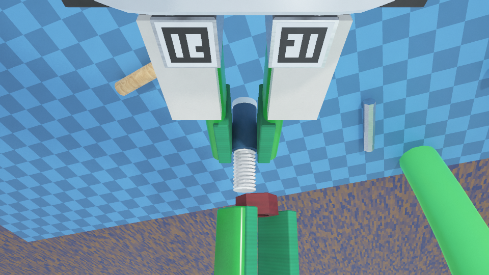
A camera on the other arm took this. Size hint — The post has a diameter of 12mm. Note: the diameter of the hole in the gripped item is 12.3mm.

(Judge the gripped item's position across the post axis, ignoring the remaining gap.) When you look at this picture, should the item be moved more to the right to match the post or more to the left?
left

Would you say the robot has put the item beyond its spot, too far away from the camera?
Yes

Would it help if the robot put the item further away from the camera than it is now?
No
